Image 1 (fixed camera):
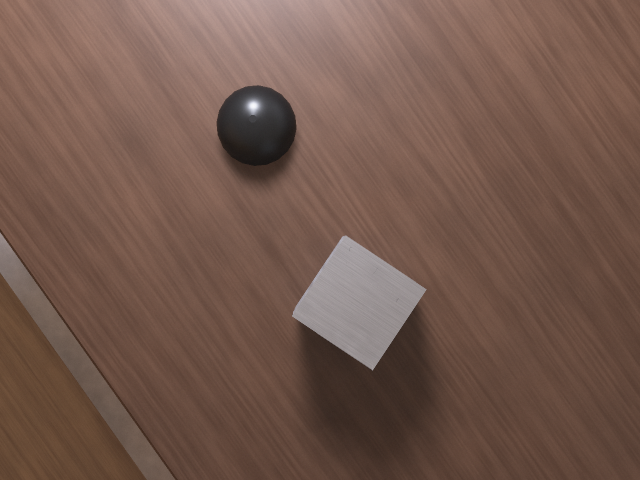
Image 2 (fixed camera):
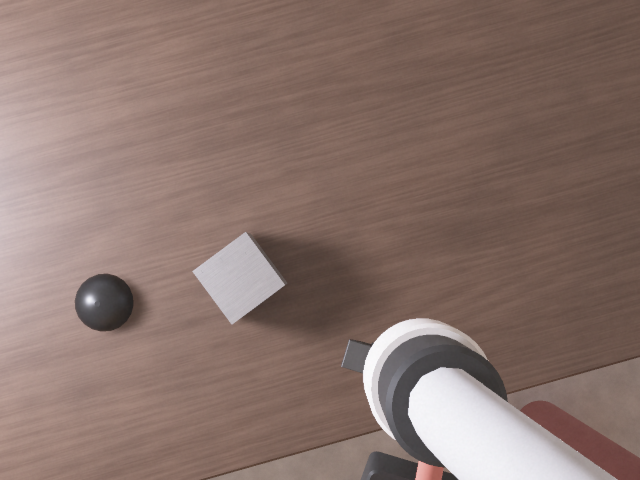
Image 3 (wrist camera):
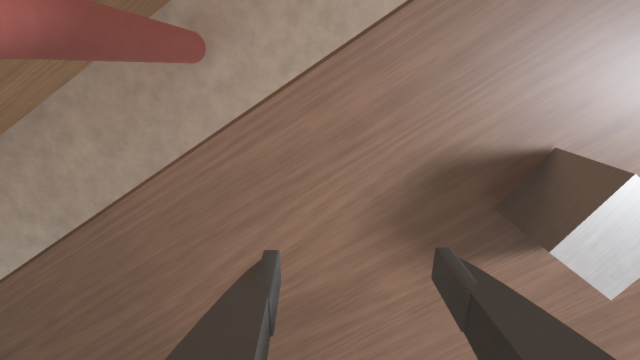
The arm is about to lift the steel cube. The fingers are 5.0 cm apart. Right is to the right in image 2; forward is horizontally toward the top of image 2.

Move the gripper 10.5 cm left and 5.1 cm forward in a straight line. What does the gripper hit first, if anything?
Nothing
